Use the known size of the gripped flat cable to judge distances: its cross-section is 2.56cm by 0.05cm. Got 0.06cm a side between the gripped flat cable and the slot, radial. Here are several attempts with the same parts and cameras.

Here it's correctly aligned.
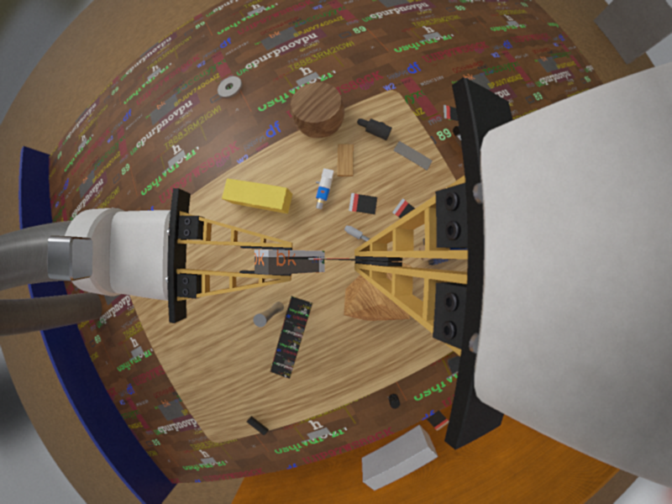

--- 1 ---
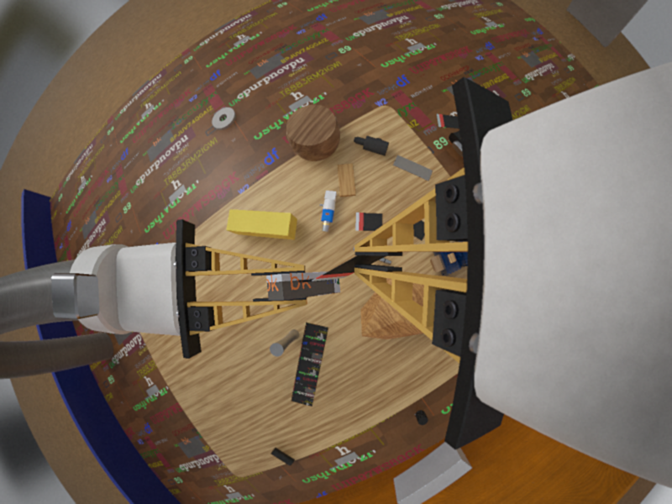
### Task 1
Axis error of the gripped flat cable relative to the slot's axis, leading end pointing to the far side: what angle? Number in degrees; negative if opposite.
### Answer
3

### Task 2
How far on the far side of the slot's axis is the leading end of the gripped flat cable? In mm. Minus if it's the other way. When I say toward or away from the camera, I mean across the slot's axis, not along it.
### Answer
0.0

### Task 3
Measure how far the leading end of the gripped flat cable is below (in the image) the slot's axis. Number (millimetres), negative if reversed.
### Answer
0.2
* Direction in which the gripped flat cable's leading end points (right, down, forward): [-0.63, 0.39, 0.66]

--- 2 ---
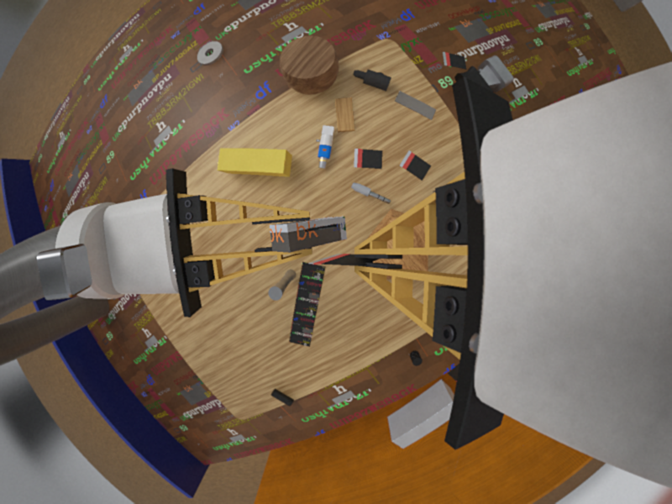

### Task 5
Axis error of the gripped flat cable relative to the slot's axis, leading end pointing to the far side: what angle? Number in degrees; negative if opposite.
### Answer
1

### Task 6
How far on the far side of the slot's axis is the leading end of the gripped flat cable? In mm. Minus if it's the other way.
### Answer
2.5

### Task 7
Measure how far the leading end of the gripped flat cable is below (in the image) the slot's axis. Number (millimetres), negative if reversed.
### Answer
18.0
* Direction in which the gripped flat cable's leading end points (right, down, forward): [-0.74, 0.00, 0.67]

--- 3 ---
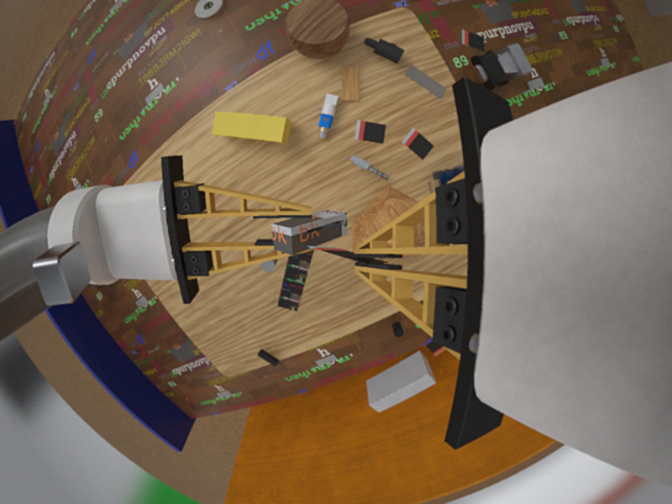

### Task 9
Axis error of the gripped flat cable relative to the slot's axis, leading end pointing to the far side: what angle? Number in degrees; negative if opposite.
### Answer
-2

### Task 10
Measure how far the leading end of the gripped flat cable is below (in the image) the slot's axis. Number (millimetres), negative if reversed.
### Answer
11.6
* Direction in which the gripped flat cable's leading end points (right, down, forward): [-0.79, -0.23, 0.57]
